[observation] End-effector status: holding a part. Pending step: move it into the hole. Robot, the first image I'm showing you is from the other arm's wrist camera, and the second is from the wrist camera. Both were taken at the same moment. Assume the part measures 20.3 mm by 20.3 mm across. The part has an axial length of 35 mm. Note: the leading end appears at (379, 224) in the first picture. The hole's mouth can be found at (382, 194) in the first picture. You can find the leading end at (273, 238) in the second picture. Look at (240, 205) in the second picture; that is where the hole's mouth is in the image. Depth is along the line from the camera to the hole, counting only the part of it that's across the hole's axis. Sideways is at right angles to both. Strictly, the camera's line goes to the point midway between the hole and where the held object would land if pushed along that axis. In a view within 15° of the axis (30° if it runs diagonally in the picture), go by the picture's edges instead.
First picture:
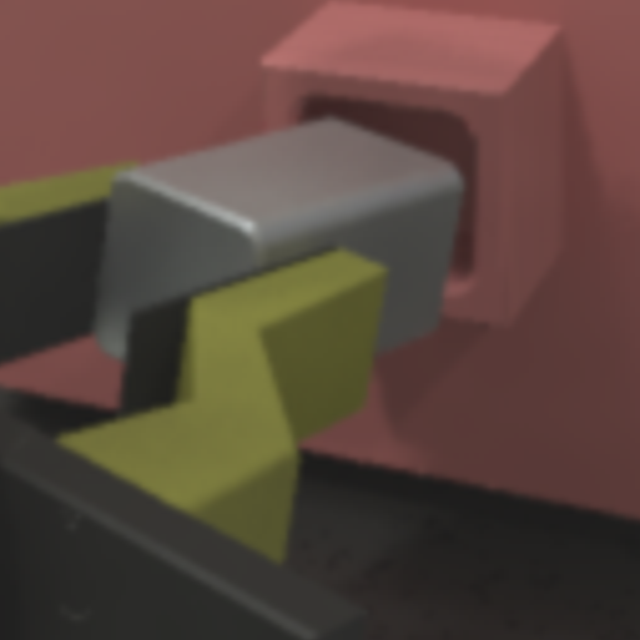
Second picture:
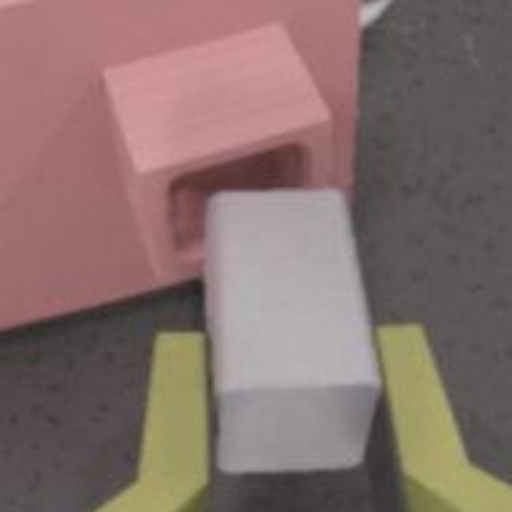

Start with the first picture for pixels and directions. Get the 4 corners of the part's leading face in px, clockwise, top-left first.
(324, 119), (463, 171), (435, 333), (300, 274)

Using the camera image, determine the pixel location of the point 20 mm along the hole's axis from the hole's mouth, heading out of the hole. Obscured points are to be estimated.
(315, 269)

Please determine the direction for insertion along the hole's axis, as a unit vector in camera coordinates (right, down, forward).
[0.45, -0.33, 0.83]

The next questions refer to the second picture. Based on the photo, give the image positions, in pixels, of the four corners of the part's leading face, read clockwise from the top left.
(211, 192), (342, 189), (330, 279), (208, 282)

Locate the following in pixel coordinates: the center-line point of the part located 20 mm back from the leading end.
(285, 340)

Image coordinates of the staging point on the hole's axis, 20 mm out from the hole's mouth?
(284, 309)

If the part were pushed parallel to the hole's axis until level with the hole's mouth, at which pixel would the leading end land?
(256, 199)

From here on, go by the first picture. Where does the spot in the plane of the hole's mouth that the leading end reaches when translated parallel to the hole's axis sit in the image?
(404, 196)

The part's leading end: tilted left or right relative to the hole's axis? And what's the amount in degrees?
18° right

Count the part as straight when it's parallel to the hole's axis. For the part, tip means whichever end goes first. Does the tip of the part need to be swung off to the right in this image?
No.

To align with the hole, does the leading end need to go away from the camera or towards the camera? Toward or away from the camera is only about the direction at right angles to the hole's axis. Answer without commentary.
away

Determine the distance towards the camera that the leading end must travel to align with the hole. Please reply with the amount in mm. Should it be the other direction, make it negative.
-1.8

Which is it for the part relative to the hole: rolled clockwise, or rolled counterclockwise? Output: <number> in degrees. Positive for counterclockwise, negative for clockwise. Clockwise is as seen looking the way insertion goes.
-6
